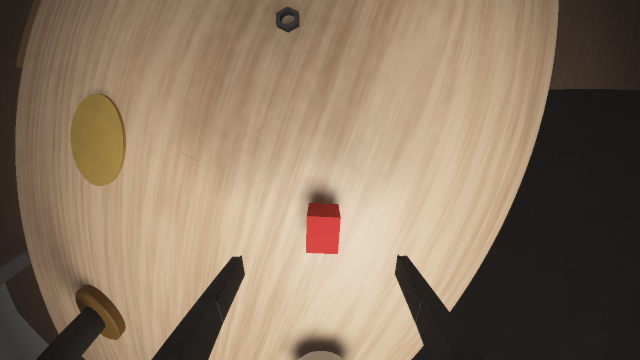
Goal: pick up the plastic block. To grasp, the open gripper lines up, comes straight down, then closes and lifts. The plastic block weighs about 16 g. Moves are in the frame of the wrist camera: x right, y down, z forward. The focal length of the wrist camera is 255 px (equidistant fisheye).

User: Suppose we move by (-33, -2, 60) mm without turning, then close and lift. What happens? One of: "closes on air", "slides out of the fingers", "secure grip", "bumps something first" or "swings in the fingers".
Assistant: bumps something first
